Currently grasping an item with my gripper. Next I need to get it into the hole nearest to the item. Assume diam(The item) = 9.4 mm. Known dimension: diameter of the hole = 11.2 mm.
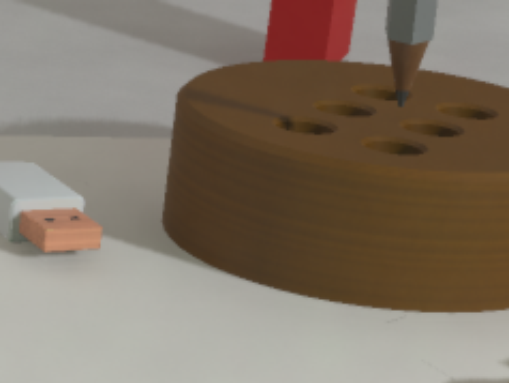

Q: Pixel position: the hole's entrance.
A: (394, 145)

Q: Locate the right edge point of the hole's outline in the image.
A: (424, 149)

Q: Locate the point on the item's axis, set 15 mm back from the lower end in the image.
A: (409, 29)

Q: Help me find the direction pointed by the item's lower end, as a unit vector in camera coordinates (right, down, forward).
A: [0.01, 0.79, 0.61]

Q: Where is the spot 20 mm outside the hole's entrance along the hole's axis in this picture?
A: (412, 38)

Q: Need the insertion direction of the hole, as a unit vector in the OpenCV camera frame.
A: [-0.08, 0.88, 0.46]

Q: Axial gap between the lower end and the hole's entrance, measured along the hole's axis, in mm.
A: 7.5 mm

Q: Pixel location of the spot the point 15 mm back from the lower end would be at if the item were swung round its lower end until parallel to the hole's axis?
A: (414, 24)

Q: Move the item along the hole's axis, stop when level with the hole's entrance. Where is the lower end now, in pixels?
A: (394, 145)

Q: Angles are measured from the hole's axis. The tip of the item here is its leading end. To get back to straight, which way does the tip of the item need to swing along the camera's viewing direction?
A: Toward the camera

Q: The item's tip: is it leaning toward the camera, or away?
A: away

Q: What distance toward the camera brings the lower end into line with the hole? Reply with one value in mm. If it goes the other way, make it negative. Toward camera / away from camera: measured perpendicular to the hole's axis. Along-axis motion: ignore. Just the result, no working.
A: 0.0

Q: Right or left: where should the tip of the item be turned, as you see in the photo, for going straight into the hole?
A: left

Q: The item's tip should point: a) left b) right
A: a
